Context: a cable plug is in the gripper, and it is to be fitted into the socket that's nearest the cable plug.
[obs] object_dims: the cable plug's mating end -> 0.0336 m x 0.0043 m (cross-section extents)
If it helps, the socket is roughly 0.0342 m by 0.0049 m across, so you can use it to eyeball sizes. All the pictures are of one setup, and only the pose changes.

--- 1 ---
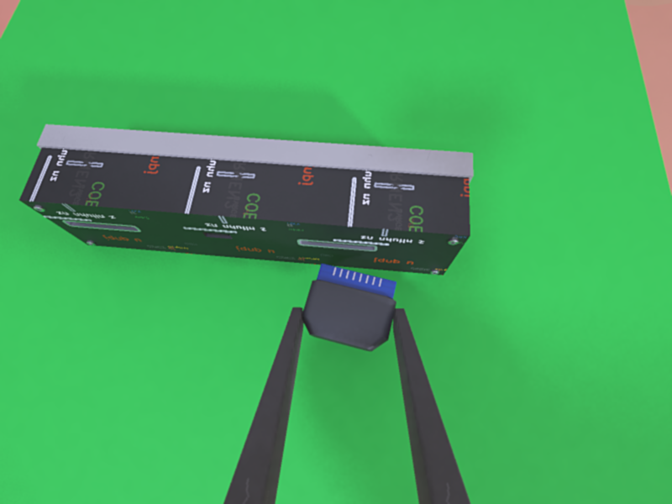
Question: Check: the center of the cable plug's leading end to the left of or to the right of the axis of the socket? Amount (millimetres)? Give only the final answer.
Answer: 10.6 mm right
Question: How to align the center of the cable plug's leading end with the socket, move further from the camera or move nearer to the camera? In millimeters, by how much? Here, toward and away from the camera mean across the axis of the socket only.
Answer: 2.6 mm further
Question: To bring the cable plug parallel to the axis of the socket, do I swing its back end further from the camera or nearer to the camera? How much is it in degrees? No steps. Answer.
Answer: 0 deg
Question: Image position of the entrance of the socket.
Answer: [337, 245]

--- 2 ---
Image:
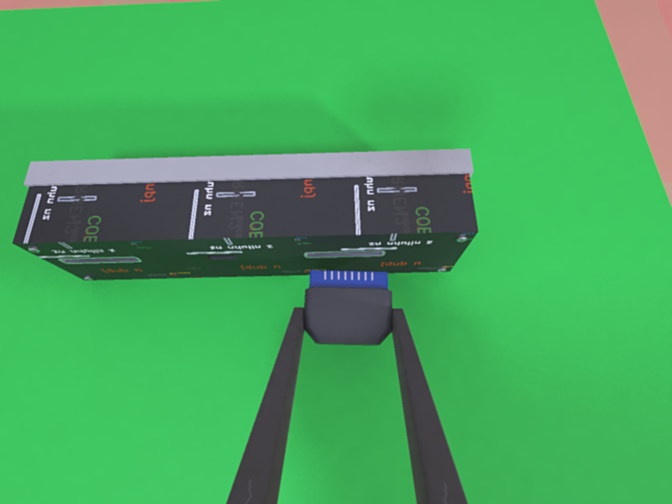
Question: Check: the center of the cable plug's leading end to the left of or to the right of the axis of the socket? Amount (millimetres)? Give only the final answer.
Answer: 1.6 mm right
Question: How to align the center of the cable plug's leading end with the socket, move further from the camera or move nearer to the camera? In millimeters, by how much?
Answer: 2.9 mm further
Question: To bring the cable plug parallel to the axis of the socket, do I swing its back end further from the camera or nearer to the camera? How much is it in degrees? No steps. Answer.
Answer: 1 deg nearer
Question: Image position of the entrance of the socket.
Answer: [344, 254]

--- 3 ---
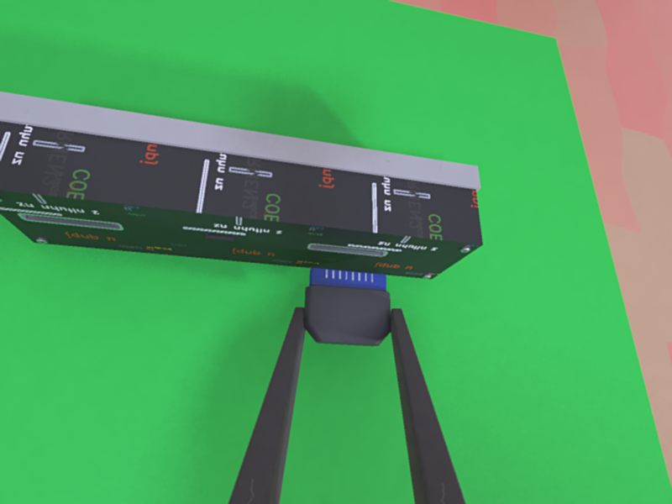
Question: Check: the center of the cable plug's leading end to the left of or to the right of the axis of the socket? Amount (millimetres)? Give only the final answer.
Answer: 0.2 mm right
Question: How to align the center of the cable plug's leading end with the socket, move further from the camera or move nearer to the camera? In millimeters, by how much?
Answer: 0.0 mm
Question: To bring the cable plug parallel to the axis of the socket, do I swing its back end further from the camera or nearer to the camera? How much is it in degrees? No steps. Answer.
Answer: 0 deg
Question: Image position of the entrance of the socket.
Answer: [348, 250]

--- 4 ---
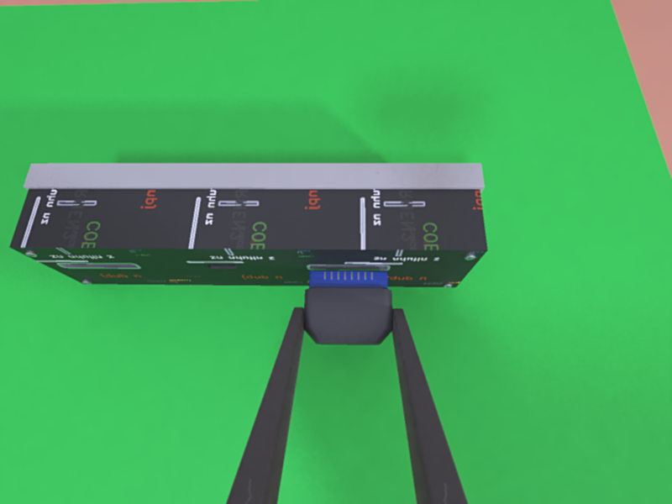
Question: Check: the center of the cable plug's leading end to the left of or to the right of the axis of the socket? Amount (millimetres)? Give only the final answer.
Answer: 0.0 mm
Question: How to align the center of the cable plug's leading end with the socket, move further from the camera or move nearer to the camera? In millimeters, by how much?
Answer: 0.0 mm
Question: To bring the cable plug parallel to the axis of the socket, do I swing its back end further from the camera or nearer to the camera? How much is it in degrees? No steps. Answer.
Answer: 0 deg
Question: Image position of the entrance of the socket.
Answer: [348, 267]

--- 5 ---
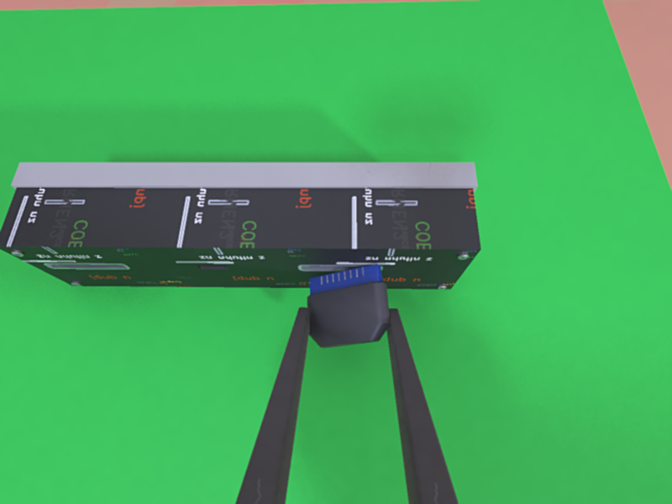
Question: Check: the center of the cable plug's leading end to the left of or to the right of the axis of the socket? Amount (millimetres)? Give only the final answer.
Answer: 1.5 mm right
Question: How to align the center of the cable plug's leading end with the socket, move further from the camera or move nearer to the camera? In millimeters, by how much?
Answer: 2.0 mm nearer
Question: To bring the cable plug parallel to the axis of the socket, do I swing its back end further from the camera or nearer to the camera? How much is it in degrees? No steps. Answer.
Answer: 4 deg nearer
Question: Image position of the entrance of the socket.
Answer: [340, 268]

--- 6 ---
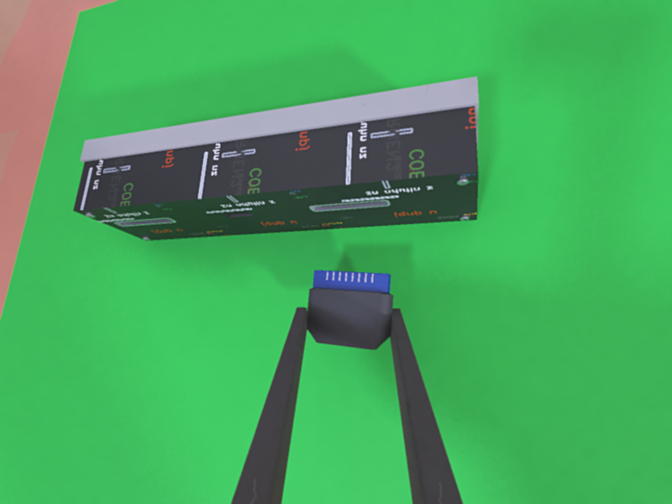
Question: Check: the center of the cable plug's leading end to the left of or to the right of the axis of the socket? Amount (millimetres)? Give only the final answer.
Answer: 2.2 mm right
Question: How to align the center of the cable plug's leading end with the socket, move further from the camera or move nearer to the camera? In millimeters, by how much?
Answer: 1.4 mm nearer
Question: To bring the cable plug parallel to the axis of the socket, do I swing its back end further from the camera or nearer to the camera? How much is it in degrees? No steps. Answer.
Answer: 9 deg nearer
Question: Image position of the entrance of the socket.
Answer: [348, 205]

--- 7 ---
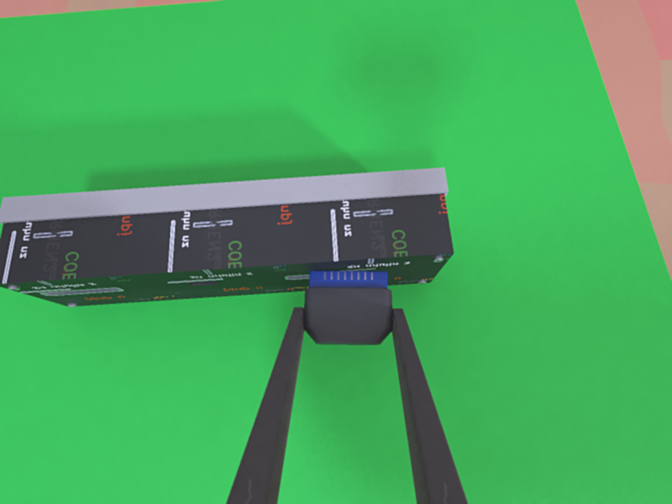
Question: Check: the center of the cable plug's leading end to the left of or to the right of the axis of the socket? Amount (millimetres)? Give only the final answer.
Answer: 10.6 mm right
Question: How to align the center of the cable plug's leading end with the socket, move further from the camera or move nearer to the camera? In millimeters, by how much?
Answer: 8.3 mm further
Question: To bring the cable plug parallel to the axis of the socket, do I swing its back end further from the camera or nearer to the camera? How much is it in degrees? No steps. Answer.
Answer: 3 deg further
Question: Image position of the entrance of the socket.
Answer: [324, 275]
